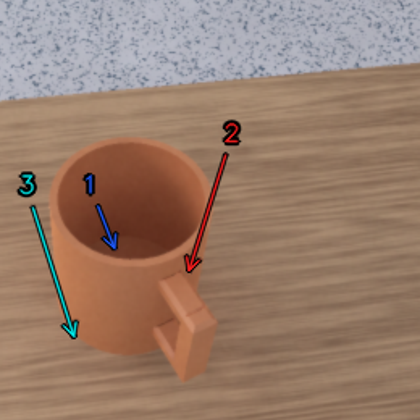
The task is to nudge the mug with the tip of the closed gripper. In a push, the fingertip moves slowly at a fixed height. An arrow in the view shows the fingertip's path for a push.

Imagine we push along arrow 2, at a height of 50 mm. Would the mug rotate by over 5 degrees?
Yes
